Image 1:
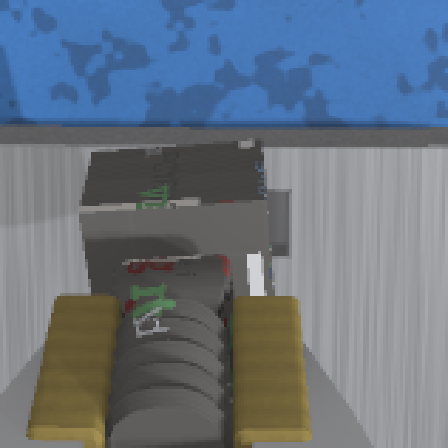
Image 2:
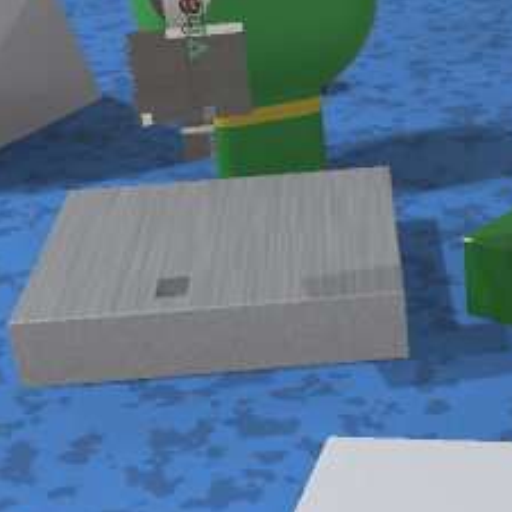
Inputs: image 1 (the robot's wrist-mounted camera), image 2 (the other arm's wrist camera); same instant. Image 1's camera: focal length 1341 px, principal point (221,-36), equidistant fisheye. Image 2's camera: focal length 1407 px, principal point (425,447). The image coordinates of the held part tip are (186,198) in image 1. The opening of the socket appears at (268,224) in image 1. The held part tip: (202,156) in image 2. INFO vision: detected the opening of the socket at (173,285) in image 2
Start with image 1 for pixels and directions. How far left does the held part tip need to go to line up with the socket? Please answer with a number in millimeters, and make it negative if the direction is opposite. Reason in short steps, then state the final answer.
Tip at (186,198), socket at (268,224)
Gap along the axis ≈ 25.4 mm
Pushed straight in, it lands at (195,148)
Its miss has a component of 73.5 px left
Scale that way ≈ 7.92 px/mm
Offset = 73.5 / 7.92 = 9.3 mm
=> -9.3

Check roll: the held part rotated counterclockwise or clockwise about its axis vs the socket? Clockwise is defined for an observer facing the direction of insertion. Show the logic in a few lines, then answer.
Across its tip, its midline runs from (165,200) to (208,197)
Matched to the socket, that would run from (165,198) to (208,198)
So it's rolled about 5° counterclockwise
=> Counterclockwise

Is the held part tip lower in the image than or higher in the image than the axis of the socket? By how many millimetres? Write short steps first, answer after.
Tip at (186,198), socket at (268,224)
Gap along the axis ≈ 25.4 mm
Pushed straight in, it lands at (195,148)
Its miss has a component of 75.6 px up in the image
Scale that way ≈ 7.61 px/mm
Offset = 75.6 / 7.61 = 9.9 mm
=> Higher, 9.9 mm

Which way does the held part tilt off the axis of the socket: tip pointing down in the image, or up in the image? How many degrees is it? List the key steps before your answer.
Tip at (186,198)
30 mm back along its center line: (178,353)
If it were straight, that would be at (171,284)
The difference has a component of 71.0 px down in the image
At about 10.74 px/mm, that's 71.0 / 10.74 = 6.6 mm
Its rear end leans asin(6.6 / 30) = 13° that way, so its tip points up in the image
=> Up, 13 degrees

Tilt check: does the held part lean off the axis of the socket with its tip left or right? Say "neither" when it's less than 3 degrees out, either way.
neither

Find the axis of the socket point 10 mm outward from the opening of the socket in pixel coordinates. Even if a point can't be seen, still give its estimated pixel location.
(270,246)

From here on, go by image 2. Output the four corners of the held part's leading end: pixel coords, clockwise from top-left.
(188,155), (217,152), (216,157), (186,160)

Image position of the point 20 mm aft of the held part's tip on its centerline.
(184,24)

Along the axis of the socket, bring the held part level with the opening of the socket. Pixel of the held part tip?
(223,305)

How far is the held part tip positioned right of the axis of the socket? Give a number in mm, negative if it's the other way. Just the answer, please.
7.8

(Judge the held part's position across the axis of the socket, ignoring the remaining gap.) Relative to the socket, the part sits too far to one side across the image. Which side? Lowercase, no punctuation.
right

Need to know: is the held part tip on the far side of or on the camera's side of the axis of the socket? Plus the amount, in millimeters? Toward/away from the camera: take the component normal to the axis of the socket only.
Camera's side, 11.1 mm
